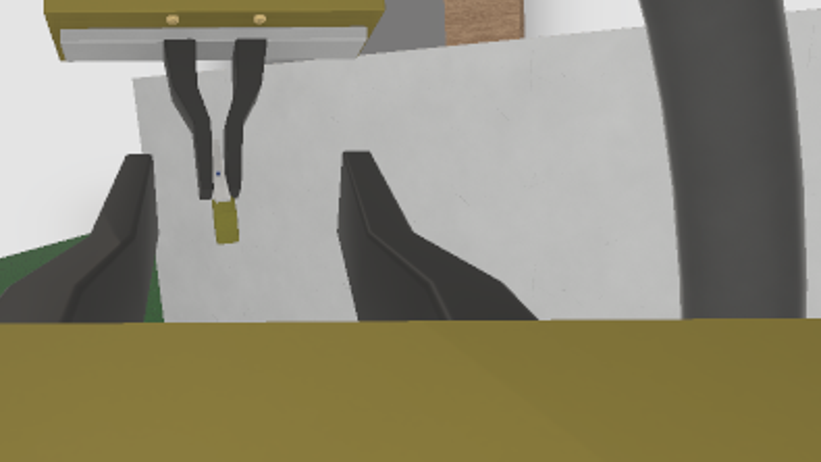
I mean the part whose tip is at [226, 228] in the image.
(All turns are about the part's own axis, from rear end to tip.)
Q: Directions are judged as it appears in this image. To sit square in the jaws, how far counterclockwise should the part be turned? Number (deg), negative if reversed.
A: -5.9
